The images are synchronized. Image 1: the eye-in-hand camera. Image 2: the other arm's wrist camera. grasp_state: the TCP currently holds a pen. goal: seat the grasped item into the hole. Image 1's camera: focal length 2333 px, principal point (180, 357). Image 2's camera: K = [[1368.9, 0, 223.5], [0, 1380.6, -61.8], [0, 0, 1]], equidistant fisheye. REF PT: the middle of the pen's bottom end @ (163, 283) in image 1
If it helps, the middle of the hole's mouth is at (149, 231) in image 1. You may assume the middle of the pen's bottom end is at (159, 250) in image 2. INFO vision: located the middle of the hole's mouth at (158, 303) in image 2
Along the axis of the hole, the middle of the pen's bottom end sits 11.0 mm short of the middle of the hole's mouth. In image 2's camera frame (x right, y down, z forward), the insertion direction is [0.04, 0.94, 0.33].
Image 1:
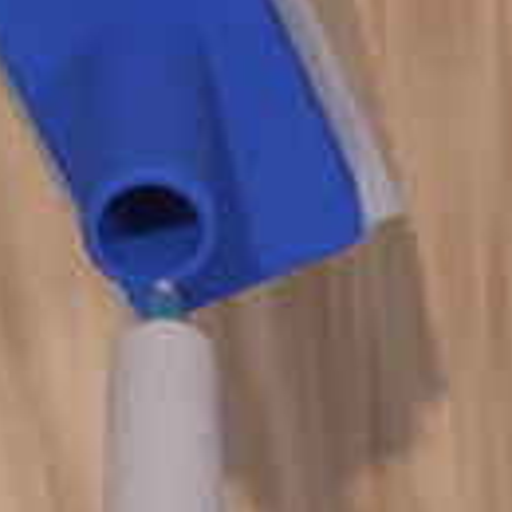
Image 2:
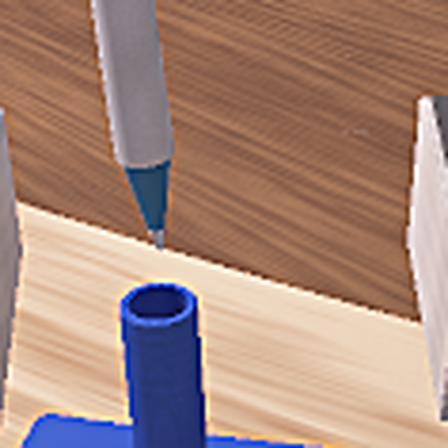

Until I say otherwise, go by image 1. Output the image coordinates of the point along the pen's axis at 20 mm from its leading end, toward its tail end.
(163, 371)
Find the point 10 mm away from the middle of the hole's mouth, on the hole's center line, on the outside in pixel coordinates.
(150, 276)
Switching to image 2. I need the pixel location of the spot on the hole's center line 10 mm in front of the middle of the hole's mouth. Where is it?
(154, 257)
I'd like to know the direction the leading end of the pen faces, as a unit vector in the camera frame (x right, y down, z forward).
[0.11, 0.95, 0.29]
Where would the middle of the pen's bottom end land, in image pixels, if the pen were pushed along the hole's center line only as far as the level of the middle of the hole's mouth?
(163, 300)
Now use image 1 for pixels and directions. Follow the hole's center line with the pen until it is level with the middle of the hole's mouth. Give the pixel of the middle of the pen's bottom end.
(161, 233)
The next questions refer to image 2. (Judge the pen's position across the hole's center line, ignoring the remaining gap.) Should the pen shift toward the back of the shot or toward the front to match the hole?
Toward the front
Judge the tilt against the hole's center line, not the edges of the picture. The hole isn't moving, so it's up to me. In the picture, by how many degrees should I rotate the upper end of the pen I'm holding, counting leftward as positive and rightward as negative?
-4°
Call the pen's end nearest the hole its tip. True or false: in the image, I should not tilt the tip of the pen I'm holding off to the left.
False
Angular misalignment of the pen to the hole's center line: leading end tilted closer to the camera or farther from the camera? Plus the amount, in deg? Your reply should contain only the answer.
2 degrees closer
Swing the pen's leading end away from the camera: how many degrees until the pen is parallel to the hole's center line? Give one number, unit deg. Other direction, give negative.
+2
